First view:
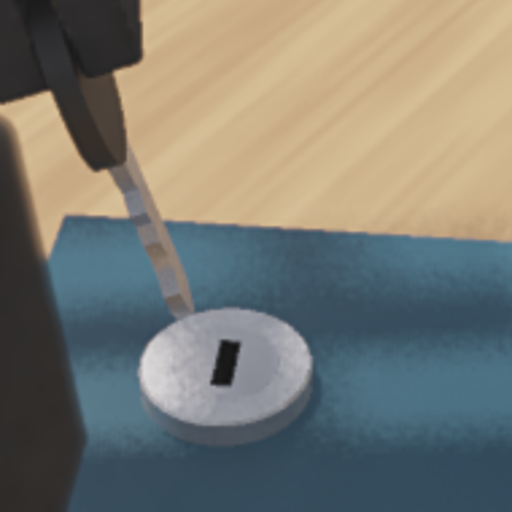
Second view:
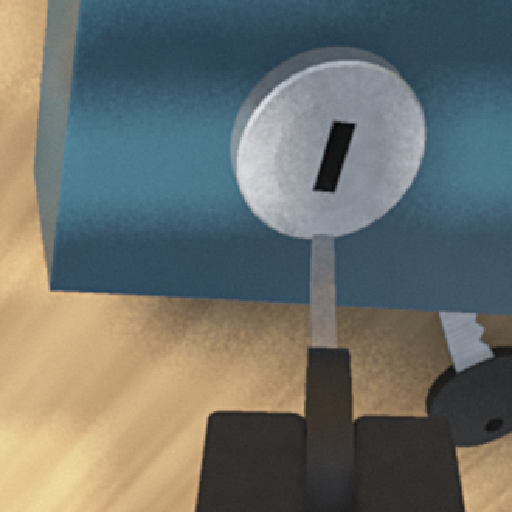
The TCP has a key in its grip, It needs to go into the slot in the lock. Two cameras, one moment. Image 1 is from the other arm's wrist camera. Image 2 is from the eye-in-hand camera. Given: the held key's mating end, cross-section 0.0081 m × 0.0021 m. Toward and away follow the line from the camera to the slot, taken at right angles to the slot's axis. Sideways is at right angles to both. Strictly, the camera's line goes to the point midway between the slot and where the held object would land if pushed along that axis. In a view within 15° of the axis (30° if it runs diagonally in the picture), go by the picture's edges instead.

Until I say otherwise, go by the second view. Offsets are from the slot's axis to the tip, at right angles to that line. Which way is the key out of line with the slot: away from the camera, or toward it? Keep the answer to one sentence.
It is out of line away from the camera.
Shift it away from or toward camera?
Toward
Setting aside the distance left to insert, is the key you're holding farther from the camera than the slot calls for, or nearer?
Farther
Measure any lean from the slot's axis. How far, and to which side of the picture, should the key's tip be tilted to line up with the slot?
12° to the left
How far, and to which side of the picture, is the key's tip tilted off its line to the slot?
12° to the right
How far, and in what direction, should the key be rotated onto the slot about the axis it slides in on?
13 degrees clockwise
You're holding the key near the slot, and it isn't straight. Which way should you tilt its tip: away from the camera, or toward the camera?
toward
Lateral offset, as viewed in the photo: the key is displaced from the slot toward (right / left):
Left
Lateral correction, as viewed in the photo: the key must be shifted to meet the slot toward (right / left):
Right
